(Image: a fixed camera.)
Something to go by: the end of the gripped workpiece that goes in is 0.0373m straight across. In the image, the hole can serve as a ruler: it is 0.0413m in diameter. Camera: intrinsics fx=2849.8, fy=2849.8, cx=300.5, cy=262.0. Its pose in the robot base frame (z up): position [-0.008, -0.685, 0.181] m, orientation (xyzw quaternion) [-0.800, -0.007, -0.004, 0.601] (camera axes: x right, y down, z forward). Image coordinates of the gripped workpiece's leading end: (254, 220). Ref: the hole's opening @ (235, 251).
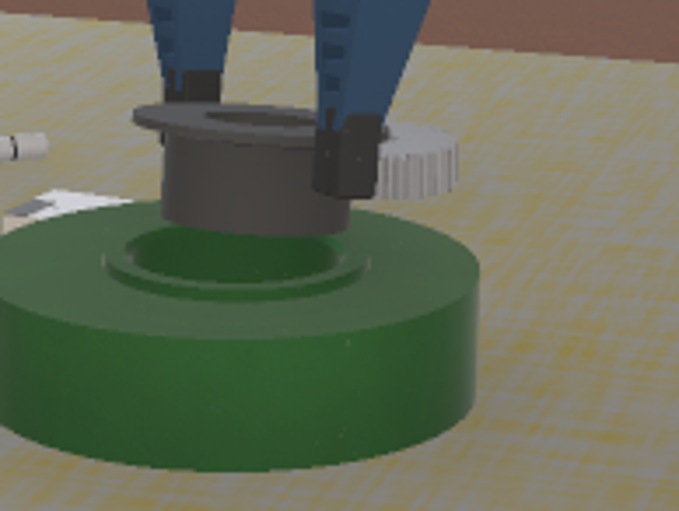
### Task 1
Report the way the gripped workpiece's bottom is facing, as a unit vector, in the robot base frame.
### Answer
[-0.06, -0.12, -0.99]
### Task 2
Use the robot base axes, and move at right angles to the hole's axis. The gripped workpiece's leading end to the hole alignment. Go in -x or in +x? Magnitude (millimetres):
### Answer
-x, 3.5 mm
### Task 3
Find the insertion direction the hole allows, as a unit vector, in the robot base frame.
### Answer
[0.00, 0.00, -1.00]
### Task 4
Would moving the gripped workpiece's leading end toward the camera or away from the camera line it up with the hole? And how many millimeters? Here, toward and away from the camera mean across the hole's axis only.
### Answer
Can't tell exactly from this view: probably between 6.0 mm toward and 5.0 mm away. I'd look again from closer, or from another side.
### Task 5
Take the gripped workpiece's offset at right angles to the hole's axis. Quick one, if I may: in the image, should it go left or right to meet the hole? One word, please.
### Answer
left
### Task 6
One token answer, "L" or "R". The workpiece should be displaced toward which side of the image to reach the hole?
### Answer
L
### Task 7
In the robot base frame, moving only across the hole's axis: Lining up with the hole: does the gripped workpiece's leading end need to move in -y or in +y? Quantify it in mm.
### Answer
Unclear from this view: somewhere between 7.0 mm -y and 4.0 mm +y. A closer look or another angle would help.
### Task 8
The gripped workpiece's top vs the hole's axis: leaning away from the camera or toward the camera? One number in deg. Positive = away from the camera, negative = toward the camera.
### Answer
7
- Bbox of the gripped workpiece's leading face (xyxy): [159, 205, 348, 236]
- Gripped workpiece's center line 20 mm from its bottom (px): (261, 119)
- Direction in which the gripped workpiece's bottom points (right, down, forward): [-0.07, 0.98, 0.16]
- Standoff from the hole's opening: 5.0 mm
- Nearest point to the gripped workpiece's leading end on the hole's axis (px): (235, 226)
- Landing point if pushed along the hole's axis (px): (254, 245)
